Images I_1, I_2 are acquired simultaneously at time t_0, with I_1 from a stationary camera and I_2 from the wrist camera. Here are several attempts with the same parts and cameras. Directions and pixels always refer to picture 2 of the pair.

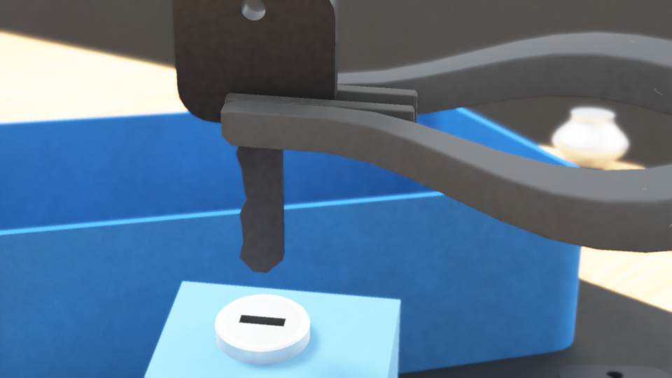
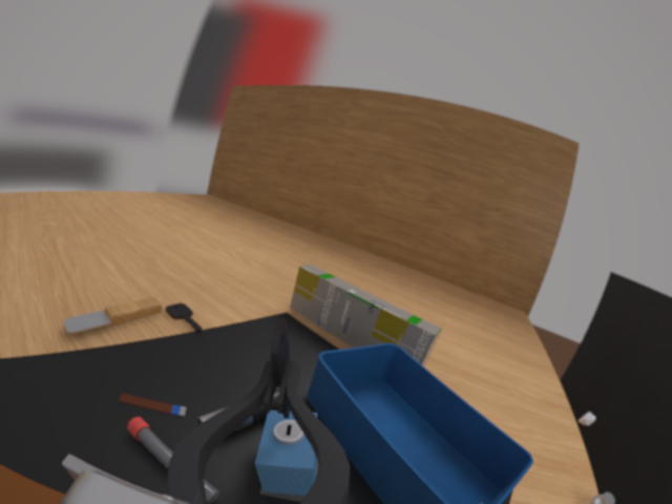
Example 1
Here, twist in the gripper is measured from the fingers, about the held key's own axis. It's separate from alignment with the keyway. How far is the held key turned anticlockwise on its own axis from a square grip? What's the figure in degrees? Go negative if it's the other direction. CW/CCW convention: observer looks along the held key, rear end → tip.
0.0
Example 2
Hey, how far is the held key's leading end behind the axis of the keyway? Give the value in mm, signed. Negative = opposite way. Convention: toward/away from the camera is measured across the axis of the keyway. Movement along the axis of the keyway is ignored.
0.0
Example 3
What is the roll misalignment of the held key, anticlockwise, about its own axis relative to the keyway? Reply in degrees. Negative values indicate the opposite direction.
0.0
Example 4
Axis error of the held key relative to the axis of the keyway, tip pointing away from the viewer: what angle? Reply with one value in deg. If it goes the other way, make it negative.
0.0
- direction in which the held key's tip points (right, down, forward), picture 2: [-0.01, 0.97, 0.25]
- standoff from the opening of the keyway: 11.7 mm

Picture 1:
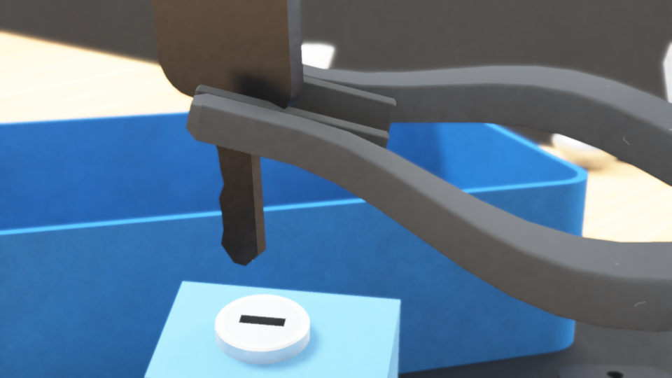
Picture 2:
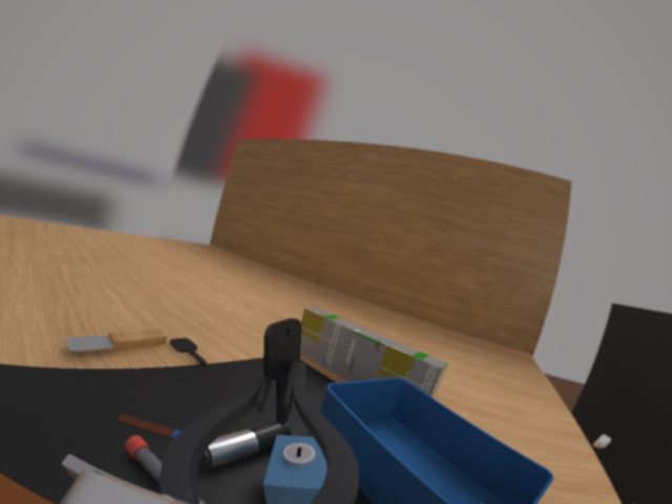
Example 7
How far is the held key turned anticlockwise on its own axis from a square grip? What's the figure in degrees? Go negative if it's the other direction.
-25.0
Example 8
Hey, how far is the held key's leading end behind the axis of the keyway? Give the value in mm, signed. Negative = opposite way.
2.8
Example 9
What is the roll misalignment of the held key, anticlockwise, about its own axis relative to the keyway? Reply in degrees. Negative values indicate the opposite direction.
-25.0
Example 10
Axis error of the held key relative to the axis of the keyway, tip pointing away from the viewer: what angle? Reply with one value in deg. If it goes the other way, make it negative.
-2.3
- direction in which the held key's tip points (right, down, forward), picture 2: [-0.06, 1.00, 0.00]
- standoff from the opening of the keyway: 18.5 mm

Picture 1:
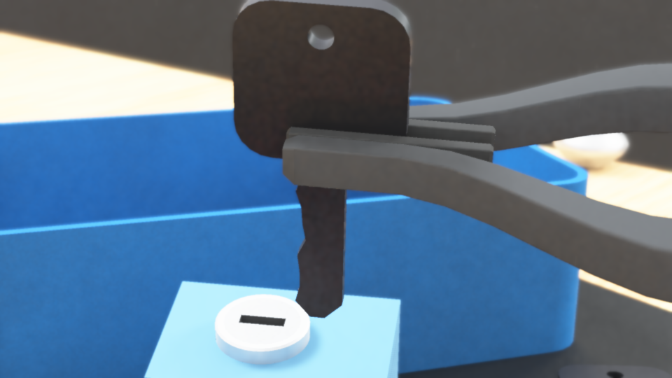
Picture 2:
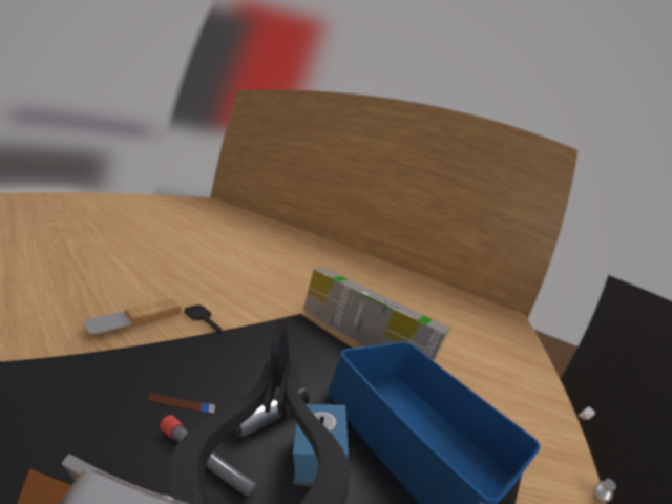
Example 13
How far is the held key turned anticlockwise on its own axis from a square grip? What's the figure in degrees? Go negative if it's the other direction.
0.0
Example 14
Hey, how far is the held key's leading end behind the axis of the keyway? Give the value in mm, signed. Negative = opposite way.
-11.2
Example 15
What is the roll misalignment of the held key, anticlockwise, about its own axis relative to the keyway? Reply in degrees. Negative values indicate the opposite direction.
-0.3
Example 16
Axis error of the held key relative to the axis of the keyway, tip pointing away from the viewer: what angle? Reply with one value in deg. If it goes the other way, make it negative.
0.7
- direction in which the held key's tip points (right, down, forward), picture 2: [-0.01, 0.97, 0.25]
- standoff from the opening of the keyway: 16.4 mm

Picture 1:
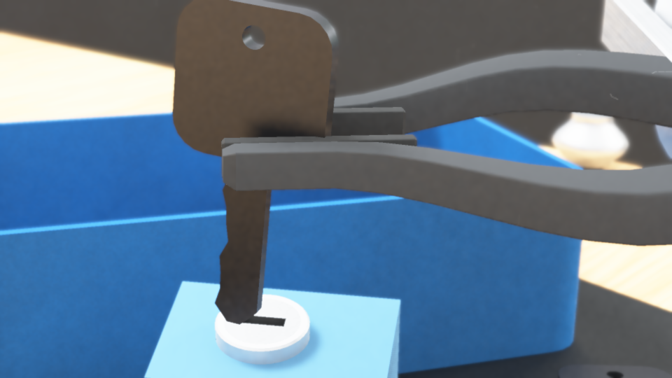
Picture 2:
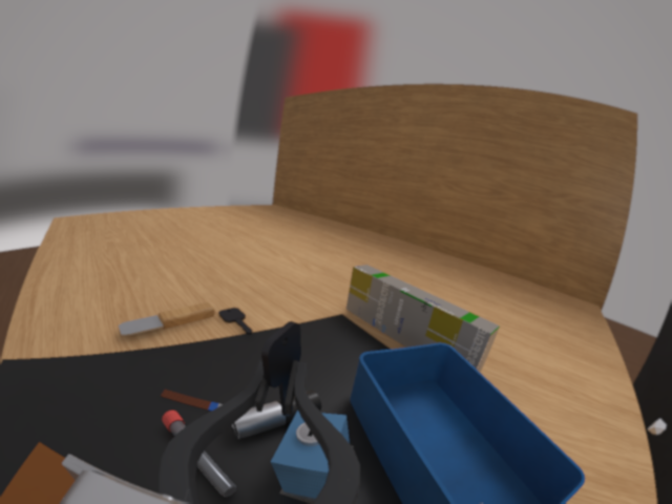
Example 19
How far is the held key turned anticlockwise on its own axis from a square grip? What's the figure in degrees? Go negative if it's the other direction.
-24.9
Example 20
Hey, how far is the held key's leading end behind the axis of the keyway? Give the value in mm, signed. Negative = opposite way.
8.2
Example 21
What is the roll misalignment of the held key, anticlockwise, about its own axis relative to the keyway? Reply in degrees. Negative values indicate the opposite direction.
-11.3
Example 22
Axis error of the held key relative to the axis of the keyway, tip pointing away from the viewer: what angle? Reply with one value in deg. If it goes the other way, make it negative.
7.8
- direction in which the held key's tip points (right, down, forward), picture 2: [-0.03, 0.95, 0.32]
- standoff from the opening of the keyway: 9.3 mm
